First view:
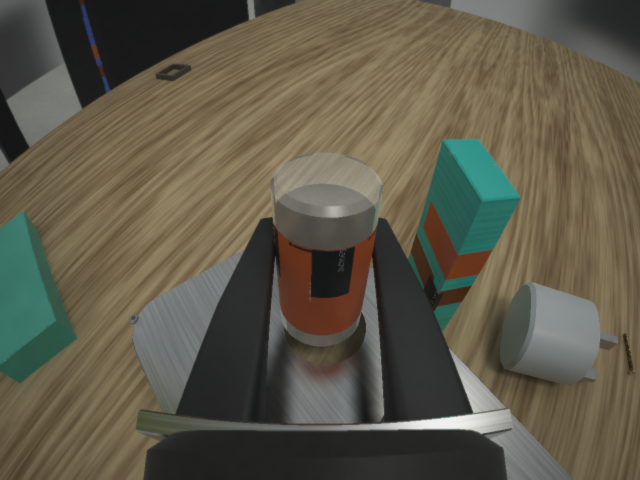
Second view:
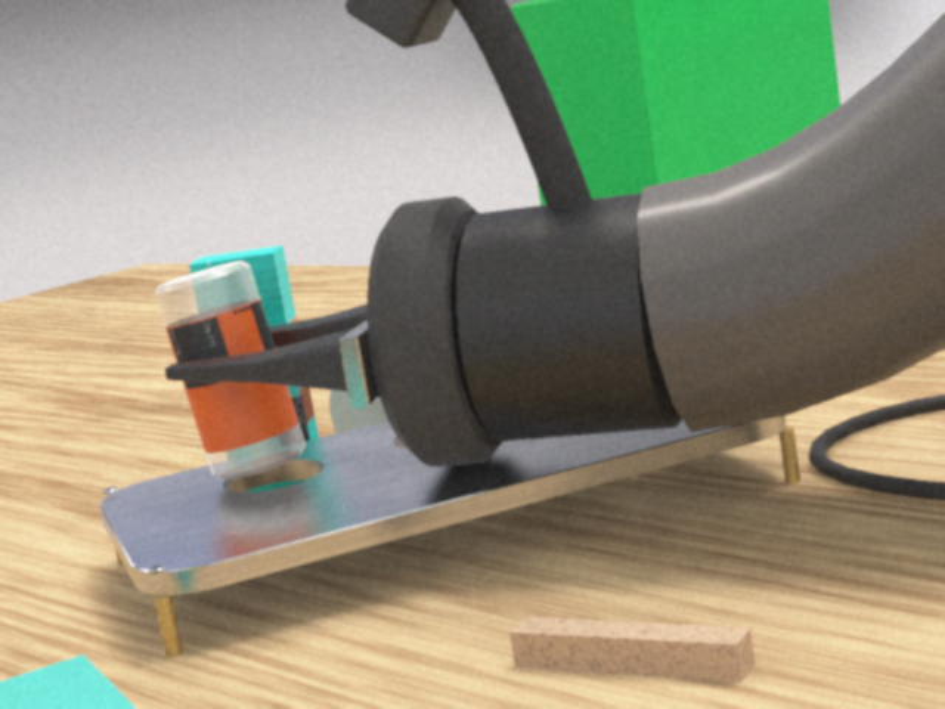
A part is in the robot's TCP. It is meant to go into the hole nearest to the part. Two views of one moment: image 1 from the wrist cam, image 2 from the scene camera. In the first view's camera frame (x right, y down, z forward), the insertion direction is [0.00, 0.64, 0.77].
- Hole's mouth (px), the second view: (273, 475)
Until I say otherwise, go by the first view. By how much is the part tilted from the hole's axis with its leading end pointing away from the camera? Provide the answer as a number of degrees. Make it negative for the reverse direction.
-8
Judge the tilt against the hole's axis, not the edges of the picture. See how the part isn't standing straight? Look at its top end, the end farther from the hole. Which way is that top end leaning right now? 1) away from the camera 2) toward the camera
1
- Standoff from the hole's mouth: 4.6 mm
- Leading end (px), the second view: (260, 464)
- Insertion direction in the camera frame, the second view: [0.16, 0.97, 0.21]
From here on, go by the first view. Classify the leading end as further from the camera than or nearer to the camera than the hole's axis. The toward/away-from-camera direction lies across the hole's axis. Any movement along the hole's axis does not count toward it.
Further
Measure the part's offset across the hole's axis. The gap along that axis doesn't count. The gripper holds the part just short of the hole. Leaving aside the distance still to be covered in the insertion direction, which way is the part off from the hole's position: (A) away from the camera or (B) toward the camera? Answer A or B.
A
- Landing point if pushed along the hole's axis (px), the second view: (263, 478)
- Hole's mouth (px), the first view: (325, 326)
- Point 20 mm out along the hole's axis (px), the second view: (262, 418)
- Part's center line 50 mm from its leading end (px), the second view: (215, 321)
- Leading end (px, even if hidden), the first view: (320, 315)
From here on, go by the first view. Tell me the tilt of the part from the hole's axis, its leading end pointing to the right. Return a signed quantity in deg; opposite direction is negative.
-1
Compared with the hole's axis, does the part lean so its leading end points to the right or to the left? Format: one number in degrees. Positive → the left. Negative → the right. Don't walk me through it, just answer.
1
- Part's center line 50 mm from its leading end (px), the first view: (324, 221)
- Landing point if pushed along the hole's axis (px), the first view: (320, 320)
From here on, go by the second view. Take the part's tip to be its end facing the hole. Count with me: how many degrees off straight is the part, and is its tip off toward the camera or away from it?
5 degrees, toward the camera.
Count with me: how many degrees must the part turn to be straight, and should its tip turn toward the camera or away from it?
5 degrees, away from the camera.
